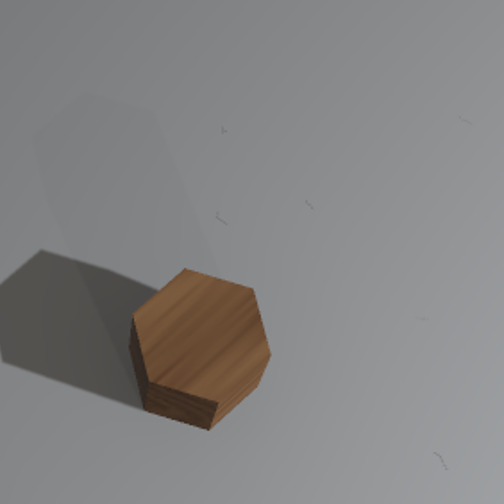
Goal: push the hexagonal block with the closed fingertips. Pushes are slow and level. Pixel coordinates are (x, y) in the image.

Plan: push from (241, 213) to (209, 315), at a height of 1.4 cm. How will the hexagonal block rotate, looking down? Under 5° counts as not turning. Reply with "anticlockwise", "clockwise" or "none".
none
